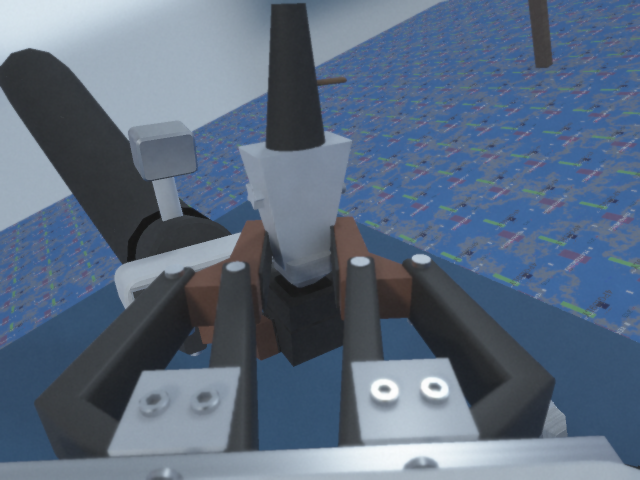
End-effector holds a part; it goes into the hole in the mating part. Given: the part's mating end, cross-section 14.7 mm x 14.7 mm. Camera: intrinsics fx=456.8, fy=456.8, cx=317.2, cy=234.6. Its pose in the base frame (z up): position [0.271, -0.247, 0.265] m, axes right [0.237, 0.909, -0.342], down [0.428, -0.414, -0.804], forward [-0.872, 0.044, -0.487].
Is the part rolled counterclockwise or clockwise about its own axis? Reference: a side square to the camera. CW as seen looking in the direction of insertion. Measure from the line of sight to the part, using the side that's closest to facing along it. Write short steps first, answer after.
Across its tip, its midline runs from (293, 283) to (311, 277)
Square to the camera, that would run from (292, 281) to (313, 279)
So it's rolled about 28° counterclockwise
Final answer: Counterclockwise
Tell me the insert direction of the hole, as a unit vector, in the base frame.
[0.00, -0.32, -0.95]
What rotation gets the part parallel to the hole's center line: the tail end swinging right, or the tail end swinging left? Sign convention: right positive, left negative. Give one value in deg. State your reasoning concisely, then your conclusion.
Tip at (302, 280)
50 mm back along its center line: (294, 125)
If it were straight, that would be at (294, 125)
The difference has a component of 0.1 px right
At about 3.66 px/mm, that's 0.1 / 3.66 = 0.0 mm
Its tail end leans asin(0.0 / 50) = 0° that way
Final answer: 0
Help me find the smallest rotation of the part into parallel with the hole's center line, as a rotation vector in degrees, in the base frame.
[0, 0, 0]
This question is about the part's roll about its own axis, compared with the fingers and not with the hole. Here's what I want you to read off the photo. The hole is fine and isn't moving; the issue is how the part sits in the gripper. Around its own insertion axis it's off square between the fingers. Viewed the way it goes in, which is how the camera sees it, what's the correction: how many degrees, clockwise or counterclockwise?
29 degrees clockwise
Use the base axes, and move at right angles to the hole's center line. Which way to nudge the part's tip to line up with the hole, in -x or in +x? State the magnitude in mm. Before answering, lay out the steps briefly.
Move right ≈ 0.0 mm, along [0.18, 0.93, -0.32]
Move away from the camera ≈ 0.0 mm, along [-0.98, 0.17, -0.06]
x: 0.0 × 0.18 + 0.0 × -0.98 = 0.0 mm
Final answer: 0.0 mm
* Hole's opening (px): (303, 280)
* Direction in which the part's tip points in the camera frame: [0.03, 0.89, 0.45]
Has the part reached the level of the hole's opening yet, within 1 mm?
Yes
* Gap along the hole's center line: 0.2 mm
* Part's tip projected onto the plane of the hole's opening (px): (302, 280)
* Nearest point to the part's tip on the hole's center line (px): (302, 280)
